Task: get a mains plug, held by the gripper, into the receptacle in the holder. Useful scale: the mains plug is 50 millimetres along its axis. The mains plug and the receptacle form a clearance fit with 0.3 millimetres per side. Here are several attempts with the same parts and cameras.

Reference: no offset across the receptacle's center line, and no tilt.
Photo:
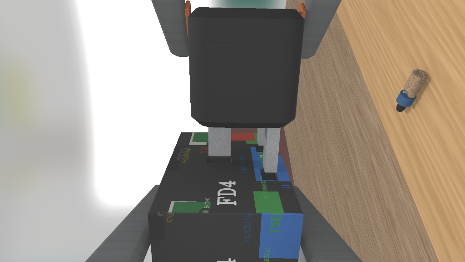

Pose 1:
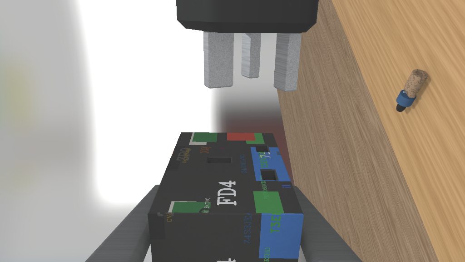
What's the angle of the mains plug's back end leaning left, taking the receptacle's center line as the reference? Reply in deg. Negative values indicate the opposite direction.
0

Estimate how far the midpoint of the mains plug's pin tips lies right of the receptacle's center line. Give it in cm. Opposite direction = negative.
-0.06

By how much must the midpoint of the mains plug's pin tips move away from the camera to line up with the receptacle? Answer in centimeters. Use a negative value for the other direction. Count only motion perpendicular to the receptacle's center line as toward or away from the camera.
0.56
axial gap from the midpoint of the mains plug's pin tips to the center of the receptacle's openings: 2.93 cm

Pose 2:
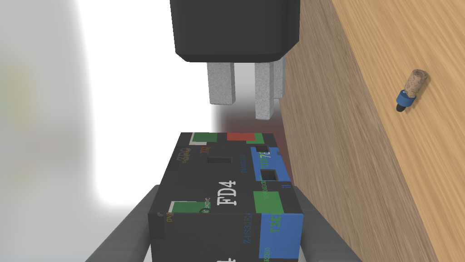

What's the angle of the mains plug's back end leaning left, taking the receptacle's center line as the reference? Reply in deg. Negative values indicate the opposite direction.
4

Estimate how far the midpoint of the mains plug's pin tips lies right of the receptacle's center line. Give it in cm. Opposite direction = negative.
0.08

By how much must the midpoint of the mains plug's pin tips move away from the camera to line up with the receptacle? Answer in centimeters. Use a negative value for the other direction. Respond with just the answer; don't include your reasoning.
0.33
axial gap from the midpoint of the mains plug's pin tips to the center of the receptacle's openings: 2.22 cm

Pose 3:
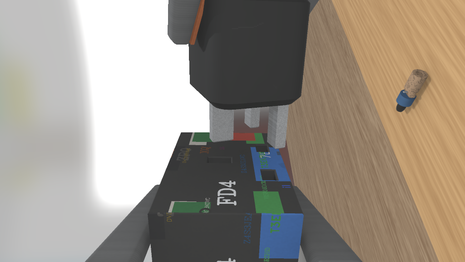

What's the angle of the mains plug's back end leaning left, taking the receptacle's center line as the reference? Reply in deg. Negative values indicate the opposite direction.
0

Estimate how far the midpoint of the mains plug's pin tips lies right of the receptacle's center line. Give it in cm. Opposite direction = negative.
-0.02

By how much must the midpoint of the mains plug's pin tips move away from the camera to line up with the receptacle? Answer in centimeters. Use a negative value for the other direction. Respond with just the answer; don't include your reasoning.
-0.59
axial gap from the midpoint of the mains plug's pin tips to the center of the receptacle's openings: 0.65 cm

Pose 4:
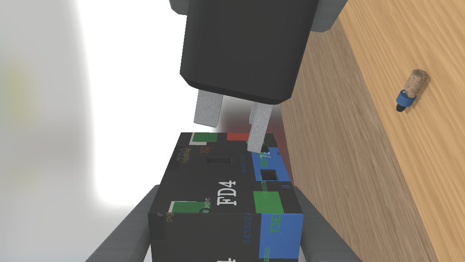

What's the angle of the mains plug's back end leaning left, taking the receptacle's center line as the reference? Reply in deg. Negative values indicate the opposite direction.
-10

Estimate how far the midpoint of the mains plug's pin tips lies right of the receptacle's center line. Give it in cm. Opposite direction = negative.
-0.49

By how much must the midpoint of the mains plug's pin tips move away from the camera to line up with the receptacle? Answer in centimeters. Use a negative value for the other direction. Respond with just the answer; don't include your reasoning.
0.35
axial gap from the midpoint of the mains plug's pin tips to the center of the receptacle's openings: 1.36 cm

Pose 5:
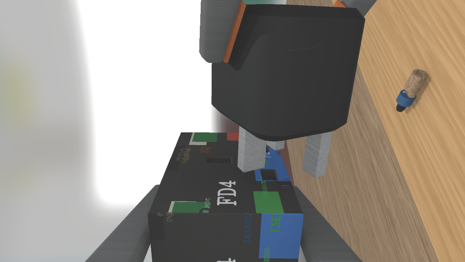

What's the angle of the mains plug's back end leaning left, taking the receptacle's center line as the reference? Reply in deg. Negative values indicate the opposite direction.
-1

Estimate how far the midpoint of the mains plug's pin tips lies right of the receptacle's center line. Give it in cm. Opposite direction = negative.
1.07

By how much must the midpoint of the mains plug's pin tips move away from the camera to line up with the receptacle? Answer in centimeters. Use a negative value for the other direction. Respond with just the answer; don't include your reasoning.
0.78
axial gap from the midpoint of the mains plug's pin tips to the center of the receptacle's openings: 0.29 cm

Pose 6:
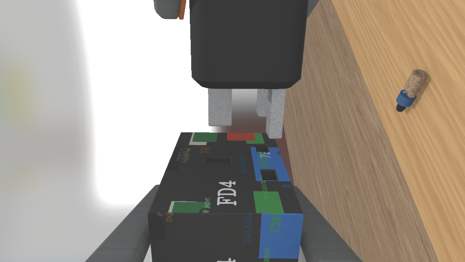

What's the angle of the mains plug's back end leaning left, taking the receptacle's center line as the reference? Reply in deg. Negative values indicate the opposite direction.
0

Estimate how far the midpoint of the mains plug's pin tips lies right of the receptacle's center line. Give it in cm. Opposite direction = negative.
0.00

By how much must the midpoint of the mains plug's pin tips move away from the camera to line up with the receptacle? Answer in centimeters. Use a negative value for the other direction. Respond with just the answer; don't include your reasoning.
0.00
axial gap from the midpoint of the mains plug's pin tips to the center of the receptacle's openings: 1.39 cm

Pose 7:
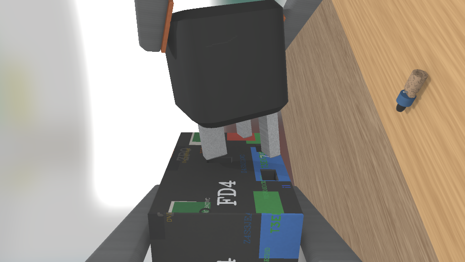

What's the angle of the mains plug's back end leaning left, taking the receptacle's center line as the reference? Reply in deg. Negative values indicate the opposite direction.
8

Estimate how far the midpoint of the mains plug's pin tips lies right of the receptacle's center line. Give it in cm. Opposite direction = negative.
-0.23

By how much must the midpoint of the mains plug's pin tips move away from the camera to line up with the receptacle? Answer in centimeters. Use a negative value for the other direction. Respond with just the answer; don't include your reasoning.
-0.19
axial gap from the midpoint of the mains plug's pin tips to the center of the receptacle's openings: 0.28 cm
